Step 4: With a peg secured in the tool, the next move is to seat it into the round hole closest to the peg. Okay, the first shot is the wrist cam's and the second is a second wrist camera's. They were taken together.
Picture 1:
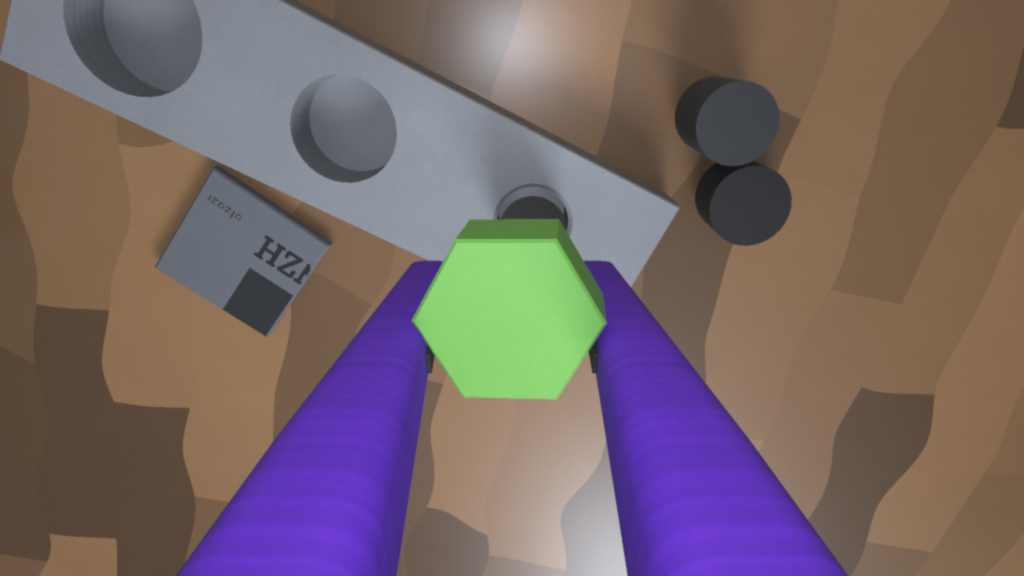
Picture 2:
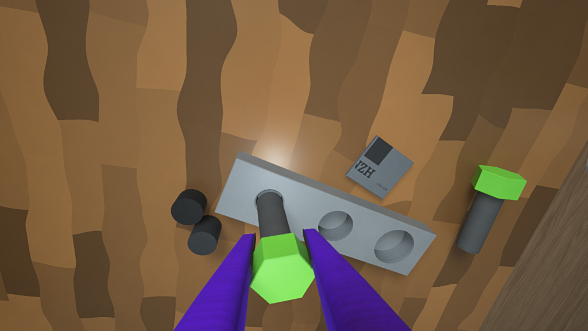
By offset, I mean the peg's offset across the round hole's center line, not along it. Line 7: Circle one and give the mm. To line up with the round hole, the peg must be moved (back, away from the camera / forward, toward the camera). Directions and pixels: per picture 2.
Back, away from the camera, 1 mm

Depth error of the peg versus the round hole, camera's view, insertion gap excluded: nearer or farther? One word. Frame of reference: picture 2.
nearer

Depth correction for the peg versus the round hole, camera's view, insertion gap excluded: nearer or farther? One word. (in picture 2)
farther

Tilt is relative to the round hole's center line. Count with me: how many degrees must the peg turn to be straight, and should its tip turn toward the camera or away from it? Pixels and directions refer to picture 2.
3 degrees, away from the camera.

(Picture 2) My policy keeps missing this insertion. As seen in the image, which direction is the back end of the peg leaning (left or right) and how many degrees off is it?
Right, 5 degrees

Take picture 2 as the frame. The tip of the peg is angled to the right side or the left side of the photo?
It is angled to the left side.

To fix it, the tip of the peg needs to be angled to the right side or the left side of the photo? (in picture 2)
It needs to be angled to the right side.
